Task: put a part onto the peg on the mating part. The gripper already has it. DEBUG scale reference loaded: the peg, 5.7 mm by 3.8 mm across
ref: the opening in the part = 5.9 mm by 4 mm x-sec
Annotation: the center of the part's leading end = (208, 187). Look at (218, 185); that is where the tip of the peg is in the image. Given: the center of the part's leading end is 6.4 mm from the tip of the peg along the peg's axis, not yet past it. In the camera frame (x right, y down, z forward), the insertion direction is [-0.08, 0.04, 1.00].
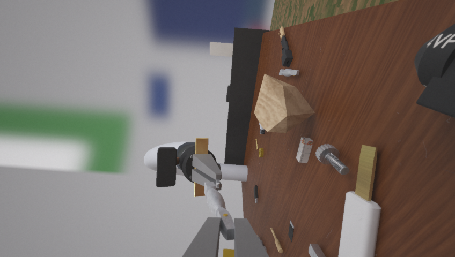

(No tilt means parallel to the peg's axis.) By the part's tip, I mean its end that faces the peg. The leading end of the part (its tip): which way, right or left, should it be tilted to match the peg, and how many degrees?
Right, 9°

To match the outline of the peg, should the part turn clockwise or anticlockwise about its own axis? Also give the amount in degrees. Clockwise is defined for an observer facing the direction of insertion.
0°

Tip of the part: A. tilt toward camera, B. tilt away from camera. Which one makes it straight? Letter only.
A

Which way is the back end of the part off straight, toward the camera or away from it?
Toward the camera, by 2°.

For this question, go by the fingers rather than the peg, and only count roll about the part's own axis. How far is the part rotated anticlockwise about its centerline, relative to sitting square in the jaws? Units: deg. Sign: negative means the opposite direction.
0

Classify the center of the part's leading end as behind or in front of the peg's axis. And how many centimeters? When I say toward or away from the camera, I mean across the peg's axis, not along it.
In front, 0.05 cm

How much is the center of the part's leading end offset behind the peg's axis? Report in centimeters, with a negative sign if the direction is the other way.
-0.05
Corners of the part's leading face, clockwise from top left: (204, 181), (213, 181), (213, 192), (204, 192)
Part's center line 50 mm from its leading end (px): (217, 205)
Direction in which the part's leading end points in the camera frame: [-0.24, 0.07, 0.97]
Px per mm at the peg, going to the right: 0.9
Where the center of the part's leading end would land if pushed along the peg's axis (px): (209, 185)
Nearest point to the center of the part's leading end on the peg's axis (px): (218, 187)
